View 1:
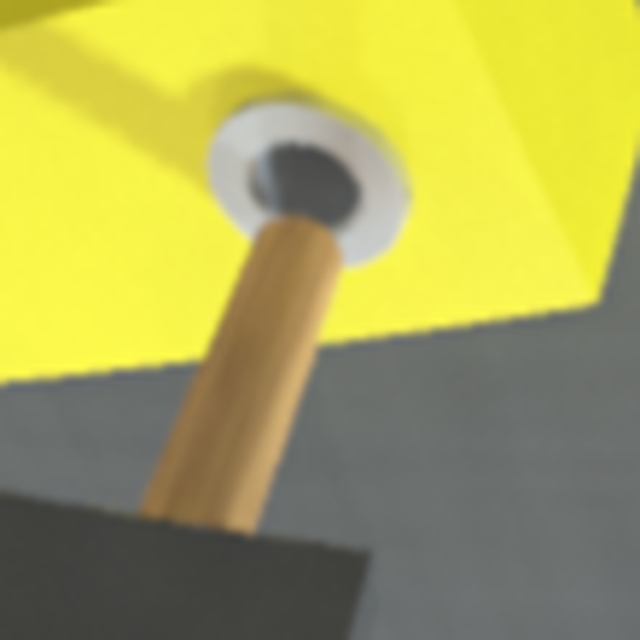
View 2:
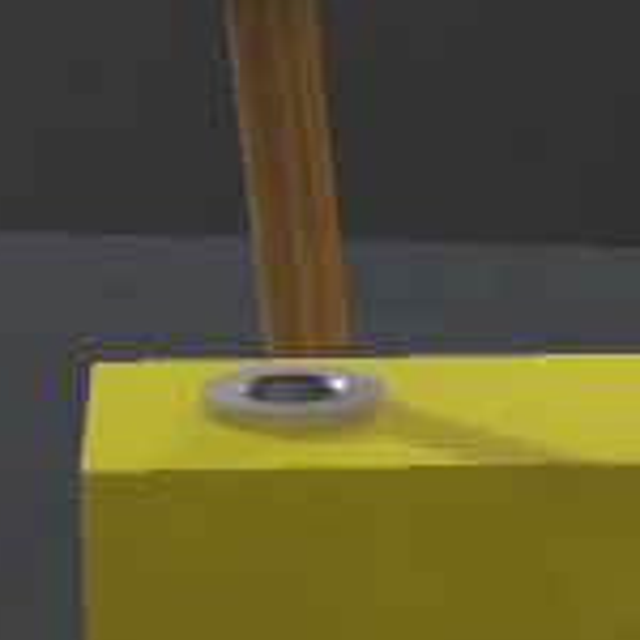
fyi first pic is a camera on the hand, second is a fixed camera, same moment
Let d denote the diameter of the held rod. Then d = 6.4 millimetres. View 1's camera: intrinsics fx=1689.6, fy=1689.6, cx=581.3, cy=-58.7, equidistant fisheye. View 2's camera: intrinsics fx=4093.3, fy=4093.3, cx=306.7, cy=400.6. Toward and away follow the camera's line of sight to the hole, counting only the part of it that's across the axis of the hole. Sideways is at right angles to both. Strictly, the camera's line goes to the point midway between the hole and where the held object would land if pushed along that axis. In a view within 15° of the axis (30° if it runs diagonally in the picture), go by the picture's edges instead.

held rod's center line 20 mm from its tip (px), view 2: (279, 88)
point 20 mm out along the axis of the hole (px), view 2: (289, 125)

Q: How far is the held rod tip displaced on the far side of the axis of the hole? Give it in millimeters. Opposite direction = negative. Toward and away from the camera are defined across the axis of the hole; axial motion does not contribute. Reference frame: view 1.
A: 3.1

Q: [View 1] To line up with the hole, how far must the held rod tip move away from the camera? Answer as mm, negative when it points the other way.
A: -3.1

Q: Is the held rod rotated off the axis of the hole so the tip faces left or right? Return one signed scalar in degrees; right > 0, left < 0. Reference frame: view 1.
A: -3

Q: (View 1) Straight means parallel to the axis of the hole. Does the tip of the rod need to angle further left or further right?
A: Further right
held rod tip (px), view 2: (307, 348)
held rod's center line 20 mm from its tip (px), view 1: (218, 460)
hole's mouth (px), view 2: (292, 388)
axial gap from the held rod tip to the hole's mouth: 2.2 mm
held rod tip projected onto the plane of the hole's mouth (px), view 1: (310, 229)
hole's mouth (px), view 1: (304, 190)
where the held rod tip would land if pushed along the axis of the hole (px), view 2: (307, 376)
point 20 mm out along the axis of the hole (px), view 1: (197, 399)
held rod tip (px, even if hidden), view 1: (299, 249)

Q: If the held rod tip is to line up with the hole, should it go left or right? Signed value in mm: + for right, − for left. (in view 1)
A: -1.5
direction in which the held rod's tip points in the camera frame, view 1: [0.11, -0.47, 0.88]

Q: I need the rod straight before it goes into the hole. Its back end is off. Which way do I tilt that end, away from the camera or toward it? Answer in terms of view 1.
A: Away from the camera.

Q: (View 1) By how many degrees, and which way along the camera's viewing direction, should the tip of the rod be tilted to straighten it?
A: 4° toward the camera
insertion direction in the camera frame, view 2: [0.01, 0.96, 0.26]
